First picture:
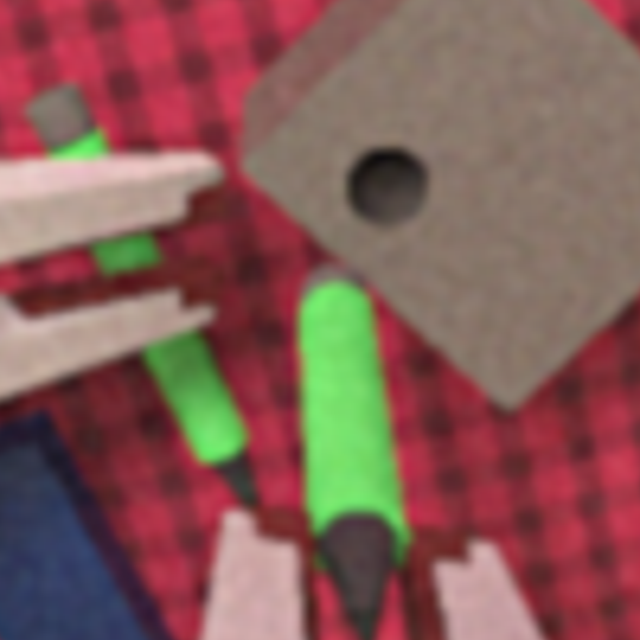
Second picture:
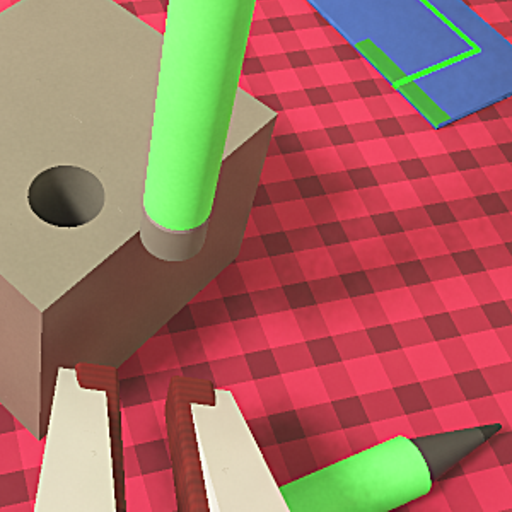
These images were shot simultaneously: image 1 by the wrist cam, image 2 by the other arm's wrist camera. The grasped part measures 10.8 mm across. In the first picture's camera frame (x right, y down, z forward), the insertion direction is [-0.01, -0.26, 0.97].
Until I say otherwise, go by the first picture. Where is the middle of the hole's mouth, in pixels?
(387, 186)
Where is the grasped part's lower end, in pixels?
(334, 294)
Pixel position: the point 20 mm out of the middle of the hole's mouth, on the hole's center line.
(397, 229)
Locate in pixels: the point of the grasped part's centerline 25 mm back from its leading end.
(340, 357)
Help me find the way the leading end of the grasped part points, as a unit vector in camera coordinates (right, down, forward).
[-0.01, -0.25, 0.97]
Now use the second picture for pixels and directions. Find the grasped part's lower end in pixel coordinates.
(171, 237)
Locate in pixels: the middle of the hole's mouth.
(66, 195)
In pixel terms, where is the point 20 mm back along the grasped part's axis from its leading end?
(184, 161)
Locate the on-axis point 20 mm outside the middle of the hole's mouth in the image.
(70, 117)
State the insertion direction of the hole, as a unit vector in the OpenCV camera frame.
[-0.06, 0.68, 0.74]
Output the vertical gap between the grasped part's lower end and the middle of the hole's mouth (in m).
0.000
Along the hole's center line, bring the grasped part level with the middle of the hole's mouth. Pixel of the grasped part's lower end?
(171, 238)
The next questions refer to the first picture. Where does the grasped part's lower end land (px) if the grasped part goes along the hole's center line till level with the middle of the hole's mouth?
(334, 294)
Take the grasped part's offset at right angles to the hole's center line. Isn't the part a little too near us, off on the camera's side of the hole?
No
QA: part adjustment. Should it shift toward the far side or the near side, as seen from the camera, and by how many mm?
Near side, 16 mm
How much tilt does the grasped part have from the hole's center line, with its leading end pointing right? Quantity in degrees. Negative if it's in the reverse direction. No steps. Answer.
0
